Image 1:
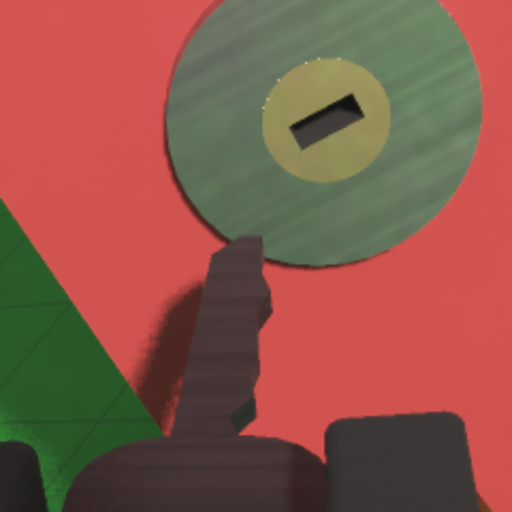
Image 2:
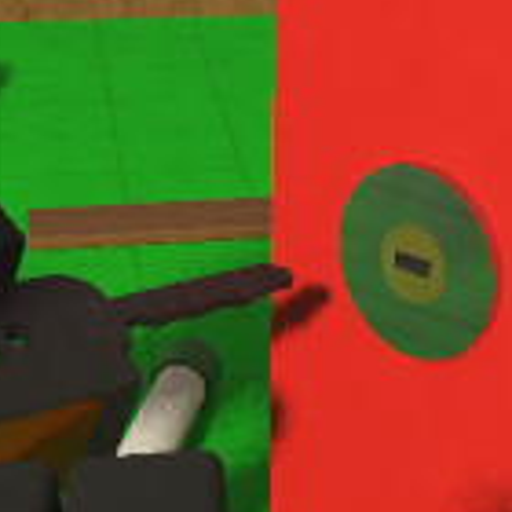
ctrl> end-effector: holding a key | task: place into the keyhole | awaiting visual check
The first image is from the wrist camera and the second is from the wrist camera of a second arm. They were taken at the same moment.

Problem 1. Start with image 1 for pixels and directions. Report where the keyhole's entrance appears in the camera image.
(326, 121)

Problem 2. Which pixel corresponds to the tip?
(252, 246)

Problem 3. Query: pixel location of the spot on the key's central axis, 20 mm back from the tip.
(226, 379)

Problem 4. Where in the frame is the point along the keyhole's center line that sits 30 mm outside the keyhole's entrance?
(378, 263)

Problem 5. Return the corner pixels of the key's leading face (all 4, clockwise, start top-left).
(240, 235), (262, 235), (264, 257), (242, 258)

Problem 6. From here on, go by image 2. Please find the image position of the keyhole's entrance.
(412, 264)

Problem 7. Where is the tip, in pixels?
(289, 277)

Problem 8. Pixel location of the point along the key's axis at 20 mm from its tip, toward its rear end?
(173, 305)

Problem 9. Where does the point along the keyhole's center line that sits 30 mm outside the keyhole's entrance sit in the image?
(275, 323)

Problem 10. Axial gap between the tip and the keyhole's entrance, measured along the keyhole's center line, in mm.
16.3 mm

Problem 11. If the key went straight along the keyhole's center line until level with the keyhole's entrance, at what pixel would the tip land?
(362, 248)

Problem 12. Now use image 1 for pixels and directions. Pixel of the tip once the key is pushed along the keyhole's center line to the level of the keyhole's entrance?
(235, 171)

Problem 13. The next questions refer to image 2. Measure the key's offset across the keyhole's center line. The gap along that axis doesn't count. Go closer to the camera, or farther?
Closer.

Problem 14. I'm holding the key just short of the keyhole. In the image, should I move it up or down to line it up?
down

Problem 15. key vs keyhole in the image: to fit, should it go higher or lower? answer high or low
low

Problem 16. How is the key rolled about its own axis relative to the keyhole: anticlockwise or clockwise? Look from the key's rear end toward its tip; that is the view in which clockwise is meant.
Clockwise

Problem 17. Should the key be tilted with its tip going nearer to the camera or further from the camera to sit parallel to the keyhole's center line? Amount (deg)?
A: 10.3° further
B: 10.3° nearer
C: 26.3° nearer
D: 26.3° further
A

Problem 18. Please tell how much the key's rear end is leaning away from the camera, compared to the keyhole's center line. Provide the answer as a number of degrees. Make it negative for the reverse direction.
10.3
